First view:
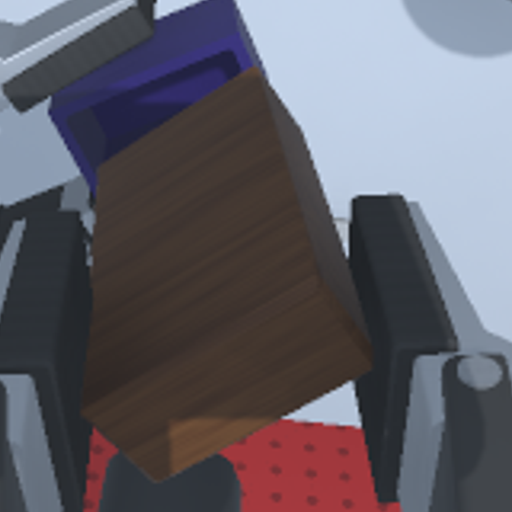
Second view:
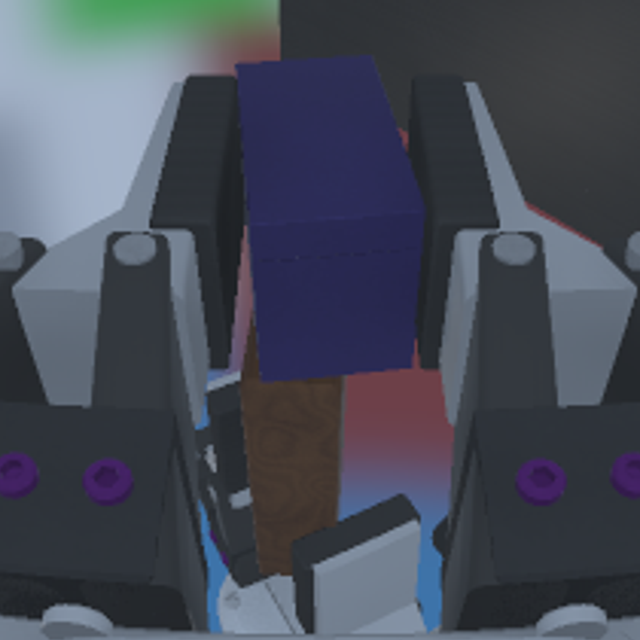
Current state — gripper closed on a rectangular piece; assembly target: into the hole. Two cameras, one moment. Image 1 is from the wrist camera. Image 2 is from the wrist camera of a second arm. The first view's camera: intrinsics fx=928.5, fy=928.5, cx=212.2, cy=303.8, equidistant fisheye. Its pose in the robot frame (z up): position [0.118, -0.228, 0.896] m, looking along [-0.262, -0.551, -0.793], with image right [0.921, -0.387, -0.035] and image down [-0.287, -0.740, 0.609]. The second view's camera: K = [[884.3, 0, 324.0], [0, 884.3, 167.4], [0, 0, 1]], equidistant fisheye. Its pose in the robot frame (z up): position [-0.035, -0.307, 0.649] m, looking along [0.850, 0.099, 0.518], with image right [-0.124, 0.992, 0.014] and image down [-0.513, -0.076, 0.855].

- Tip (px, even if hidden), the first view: (199,147)
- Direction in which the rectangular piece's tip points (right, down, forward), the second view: [0.01, -0.80, -0.61]
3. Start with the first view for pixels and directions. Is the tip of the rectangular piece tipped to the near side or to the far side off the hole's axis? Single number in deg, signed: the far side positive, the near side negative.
0
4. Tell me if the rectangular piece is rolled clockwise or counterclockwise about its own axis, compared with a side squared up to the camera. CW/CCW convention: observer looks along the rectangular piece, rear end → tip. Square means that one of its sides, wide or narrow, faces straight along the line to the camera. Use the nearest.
Counterclockwise
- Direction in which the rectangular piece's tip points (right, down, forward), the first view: [-0.07, -0.58, 0.81]
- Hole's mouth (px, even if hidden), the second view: (320,280)
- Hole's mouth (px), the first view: (164,119)
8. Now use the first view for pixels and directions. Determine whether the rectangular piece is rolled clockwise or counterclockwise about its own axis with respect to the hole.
Counterclockwise
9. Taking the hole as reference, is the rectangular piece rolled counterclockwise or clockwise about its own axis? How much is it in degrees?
Counterclockwise, 11 degrees
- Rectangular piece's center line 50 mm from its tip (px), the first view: (219,307)
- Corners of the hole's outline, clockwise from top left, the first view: (63,117), (231,47), (264,122), (101,187)
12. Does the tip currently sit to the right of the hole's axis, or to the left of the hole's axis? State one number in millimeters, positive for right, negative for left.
6.5
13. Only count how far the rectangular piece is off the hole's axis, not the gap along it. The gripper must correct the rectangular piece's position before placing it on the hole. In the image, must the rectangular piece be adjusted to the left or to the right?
To the left
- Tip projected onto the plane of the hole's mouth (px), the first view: (197,120)
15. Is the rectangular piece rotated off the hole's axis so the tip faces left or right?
Left
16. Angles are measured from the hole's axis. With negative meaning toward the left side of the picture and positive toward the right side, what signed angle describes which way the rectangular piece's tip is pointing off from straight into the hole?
-2°
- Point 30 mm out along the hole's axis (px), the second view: (320,401)
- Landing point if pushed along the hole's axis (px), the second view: (298,257)
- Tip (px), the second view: (299,308)
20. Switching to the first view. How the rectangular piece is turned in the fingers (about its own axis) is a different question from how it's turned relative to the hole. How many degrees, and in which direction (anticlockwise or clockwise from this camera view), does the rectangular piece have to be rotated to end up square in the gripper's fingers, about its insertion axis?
31°, clockwise
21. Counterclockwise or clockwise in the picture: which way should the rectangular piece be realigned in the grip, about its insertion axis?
clockwise
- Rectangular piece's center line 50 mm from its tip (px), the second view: (302,469)
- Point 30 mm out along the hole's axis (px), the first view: (163,195)
